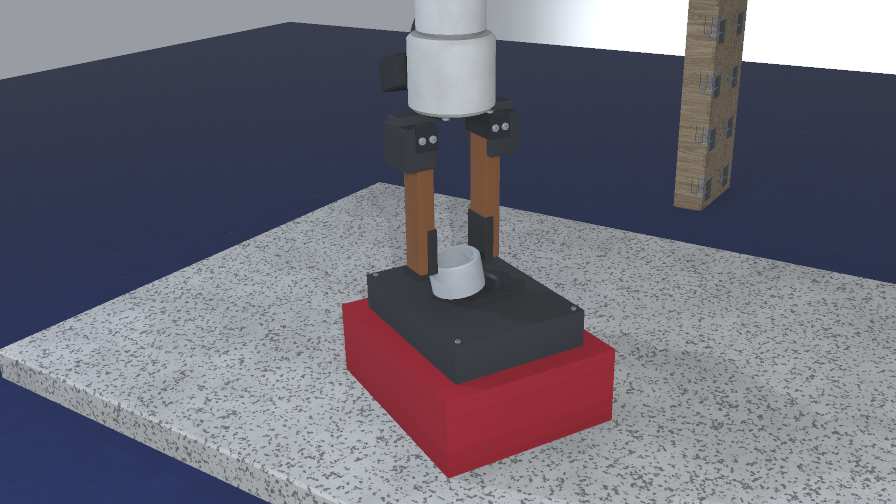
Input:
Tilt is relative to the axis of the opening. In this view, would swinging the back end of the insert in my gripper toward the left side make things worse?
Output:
Yes
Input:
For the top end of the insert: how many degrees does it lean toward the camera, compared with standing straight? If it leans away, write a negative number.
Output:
+3°
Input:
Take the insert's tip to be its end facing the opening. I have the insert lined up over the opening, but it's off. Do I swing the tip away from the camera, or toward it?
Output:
Toward the camera.
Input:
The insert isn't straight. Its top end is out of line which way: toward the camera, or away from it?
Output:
toward
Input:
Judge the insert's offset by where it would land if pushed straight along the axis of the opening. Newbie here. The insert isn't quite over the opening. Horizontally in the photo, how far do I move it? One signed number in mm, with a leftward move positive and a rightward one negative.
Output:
-9.4 mm
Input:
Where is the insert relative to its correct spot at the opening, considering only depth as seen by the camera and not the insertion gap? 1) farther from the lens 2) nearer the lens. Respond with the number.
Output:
2
